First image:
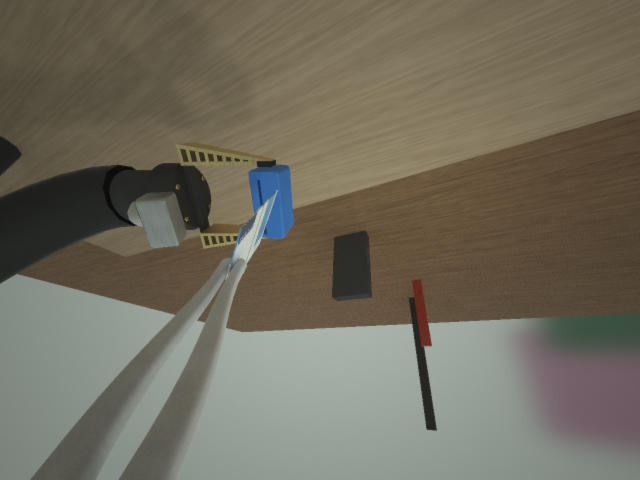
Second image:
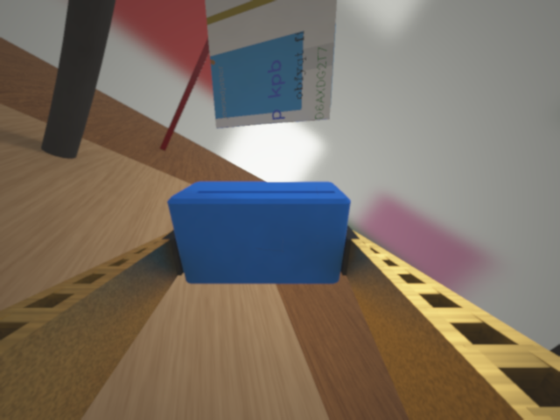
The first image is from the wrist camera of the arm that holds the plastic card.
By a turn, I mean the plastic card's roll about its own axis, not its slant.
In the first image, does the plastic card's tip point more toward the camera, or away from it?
away
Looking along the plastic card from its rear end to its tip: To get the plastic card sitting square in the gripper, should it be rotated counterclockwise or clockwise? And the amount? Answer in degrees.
counterclockwise, 23°
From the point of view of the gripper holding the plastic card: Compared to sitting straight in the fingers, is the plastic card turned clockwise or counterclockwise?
clockwise
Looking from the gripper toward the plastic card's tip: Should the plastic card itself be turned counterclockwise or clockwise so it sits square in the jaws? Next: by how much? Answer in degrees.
counterclockwise, 23°
